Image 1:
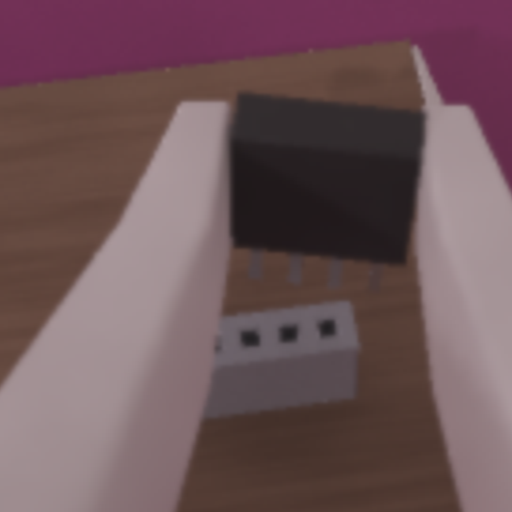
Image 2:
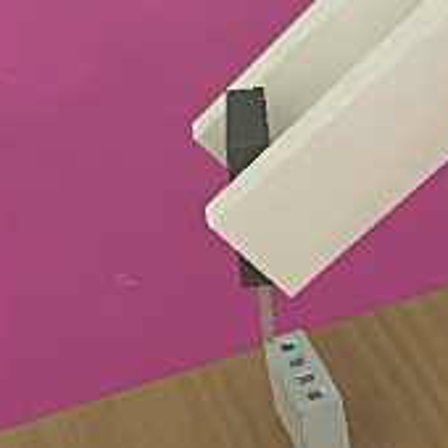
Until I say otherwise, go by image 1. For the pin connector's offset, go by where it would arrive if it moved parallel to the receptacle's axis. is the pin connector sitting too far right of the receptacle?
yes

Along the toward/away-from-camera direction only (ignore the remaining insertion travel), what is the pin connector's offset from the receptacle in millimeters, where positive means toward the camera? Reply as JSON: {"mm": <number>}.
{"mm": -2}

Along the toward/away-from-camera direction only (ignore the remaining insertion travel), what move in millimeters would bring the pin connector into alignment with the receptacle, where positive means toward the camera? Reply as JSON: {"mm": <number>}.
{"mm": 2}

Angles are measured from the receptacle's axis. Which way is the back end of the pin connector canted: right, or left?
It's canted right.

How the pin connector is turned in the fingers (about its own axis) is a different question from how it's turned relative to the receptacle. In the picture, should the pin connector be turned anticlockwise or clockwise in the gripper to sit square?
anticlockwise

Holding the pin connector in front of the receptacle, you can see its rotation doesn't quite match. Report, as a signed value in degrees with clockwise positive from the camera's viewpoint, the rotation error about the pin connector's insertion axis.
+14 degrees

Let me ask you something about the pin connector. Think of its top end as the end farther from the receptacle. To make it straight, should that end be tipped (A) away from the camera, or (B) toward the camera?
A
